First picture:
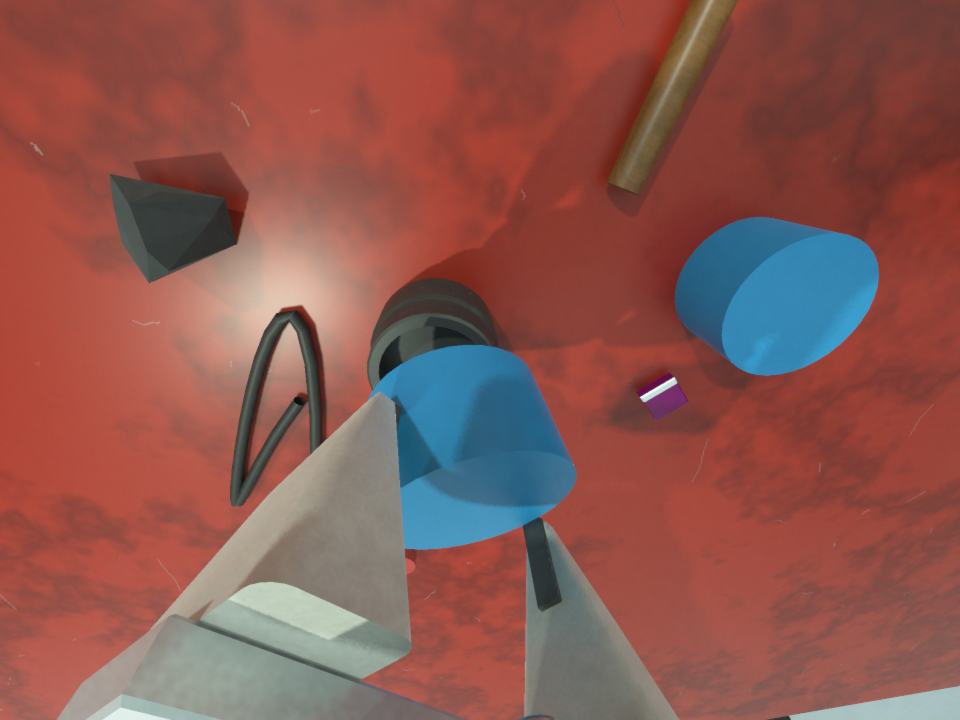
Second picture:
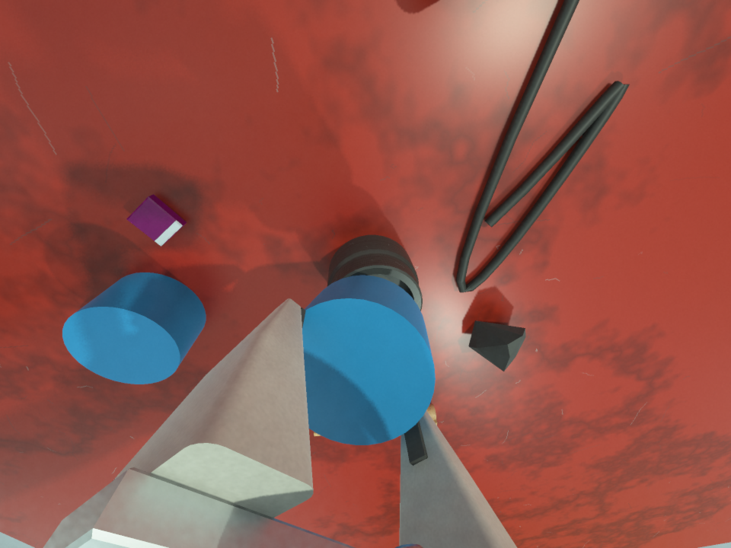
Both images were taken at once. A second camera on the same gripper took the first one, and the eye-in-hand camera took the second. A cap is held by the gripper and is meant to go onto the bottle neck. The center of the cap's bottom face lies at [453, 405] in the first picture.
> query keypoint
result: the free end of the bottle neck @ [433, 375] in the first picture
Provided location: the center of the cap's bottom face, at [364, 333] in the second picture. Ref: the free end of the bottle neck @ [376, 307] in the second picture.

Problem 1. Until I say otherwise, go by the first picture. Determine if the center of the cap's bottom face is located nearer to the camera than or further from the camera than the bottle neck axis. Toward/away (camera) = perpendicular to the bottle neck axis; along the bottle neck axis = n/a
Nearer
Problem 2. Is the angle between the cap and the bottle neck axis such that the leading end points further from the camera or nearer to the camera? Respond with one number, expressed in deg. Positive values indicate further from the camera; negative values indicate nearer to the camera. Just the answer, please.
-16
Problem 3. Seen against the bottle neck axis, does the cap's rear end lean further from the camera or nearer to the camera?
Further
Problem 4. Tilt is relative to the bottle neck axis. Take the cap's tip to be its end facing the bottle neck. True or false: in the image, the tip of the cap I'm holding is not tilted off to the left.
False
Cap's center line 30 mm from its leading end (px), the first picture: [477, 500]
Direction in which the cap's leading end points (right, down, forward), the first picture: [-0.24, -0.71, 0.66]
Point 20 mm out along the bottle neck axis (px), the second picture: [380, 336]
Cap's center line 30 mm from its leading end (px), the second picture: [353, 373]
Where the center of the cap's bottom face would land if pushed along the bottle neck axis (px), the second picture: [362, 308]
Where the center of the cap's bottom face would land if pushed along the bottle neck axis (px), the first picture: [453, 374]
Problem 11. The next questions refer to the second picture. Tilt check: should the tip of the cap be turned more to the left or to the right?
left
